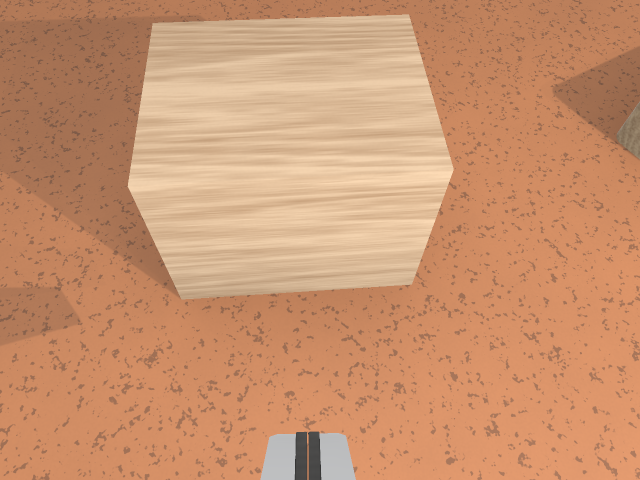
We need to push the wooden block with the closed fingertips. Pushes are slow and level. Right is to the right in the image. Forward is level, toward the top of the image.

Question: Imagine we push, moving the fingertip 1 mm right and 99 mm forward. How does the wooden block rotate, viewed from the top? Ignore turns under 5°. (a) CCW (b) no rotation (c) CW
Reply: a

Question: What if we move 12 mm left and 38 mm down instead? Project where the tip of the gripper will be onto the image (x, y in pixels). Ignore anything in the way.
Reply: [258, 477]
